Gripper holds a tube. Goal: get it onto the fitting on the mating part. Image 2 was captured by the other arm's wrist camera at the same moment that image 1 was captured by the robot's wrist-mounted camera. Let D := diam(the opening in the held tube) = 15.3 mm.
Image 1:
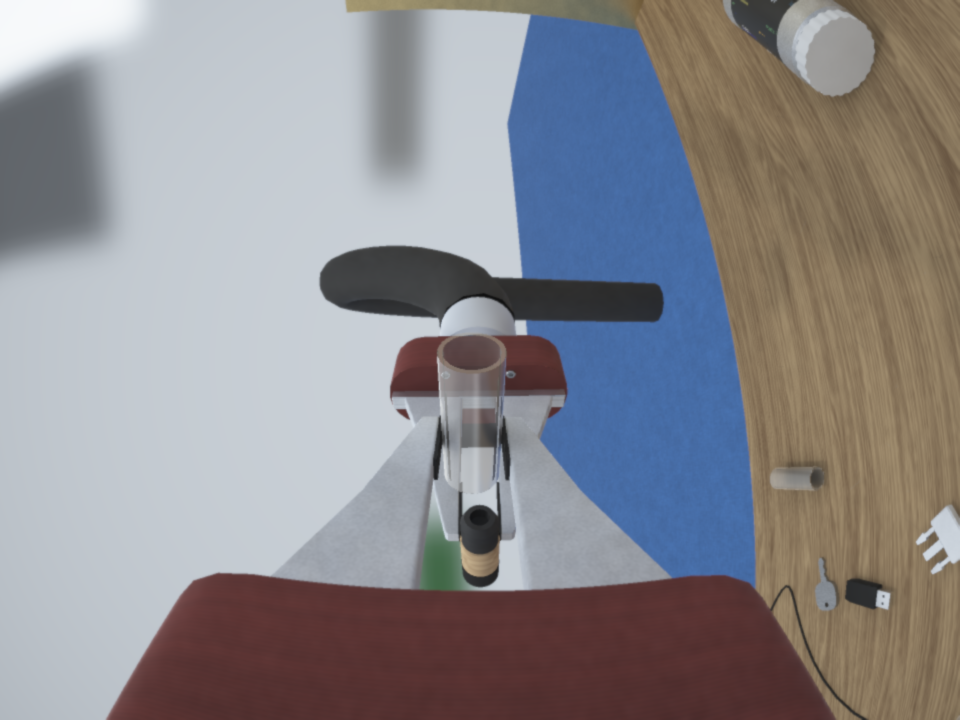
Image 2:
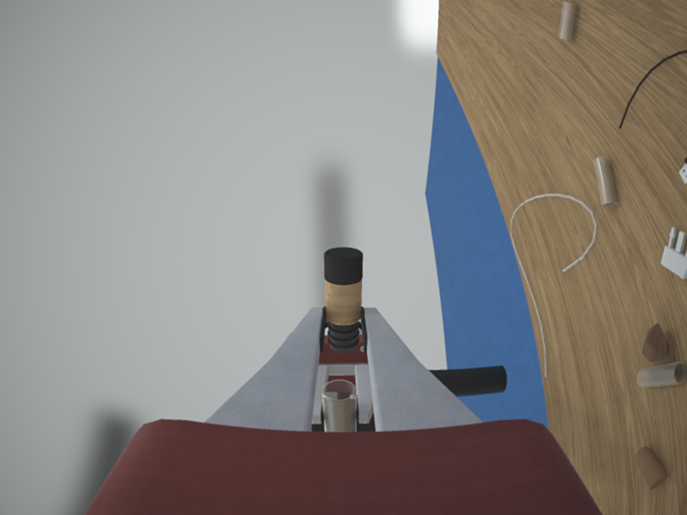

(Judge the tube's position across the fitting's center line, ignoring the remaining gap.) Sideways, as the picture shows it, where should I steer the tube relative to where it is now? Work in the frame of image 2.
Further right
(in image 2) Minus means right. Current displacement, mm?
2.2 mm
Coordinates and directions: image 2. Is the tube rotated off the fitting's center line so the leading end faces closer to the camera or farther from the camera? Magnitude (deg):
Farther, 0.4°
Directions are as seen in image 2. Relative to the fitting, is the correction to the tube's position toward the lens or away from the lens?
Toward the lens
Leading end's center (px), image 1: (471, 472)
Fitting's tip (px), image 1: (479, 517)
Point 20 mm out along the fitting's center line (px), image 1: (479, 485)
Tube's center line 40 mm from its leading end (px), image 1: (471, 378)
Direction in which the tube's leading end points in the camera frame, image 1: [-0.01, 0.79, 0.61]
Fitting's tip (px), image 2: (343, 346)
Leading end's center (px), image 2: (339, 389)
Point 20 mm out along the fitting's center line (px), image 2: (343, 378)
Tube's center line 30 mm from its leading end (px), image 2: (340, 428)
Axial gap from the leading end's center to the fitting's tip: 28.1 mm
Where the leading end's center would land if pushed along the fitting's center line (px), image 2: (338, 345)
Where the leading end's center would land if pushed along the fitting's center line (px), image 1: (473, 518)
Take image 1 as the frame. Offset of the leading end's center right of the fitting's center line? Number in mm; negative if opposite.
-2.3
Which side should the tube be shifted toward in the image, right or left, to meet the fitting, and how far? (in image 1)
Right, 2.3 mm
